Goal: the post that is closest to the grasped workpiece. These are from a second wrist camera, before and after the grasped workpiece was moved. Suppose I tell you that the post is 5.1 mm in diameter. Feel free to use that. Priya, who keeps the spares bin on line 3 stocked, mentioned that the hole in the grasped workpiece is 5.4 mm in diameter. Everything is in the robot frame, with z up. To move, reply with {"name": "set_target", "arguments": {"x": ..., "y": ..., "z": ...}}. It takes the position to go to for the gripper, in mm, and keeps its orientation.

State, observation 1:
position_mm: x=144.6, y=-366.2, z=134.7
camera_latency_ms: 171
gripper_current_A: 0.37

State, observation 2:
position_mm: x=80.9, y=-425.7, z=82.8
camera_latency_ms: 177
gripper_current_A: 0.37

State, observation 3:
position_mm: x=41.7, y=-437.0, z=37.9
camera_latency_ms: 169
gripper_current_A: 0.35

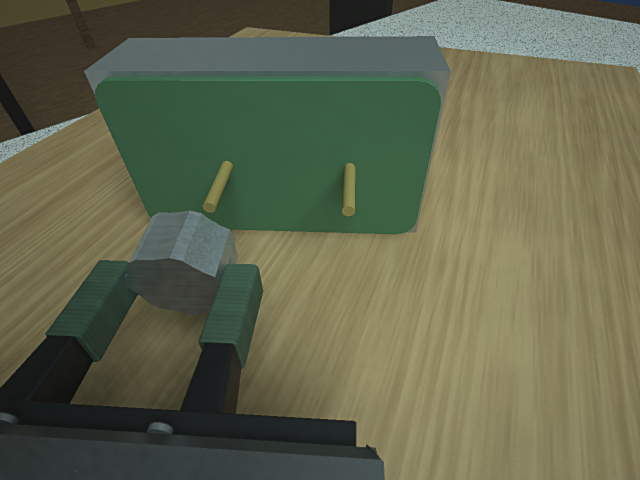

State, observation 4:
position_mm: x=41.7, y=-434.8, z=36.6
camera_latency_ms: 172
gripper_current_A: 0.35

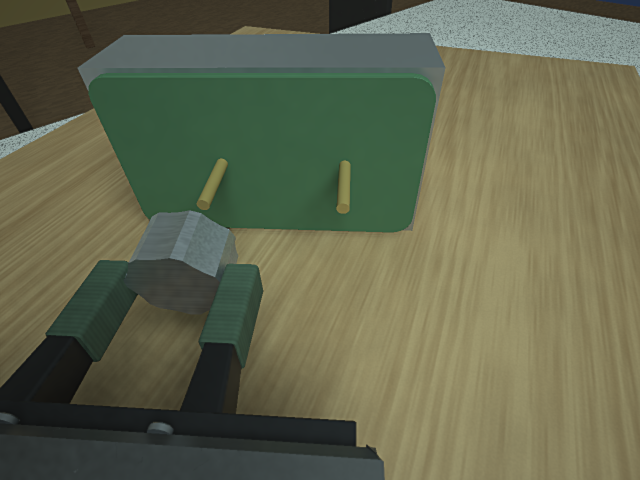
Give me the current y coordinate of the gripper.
-434.8
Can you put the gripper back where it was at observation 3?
{"name": "set_target", "arguments": {"x": 41.7, "y": -437.0, "z": 37.9}}
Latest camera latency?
172 ms
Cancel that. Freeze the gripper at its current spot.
{"name": "set_target", "arguments": {"x": 41.7, "y": -434.8, "z": 36.6}}
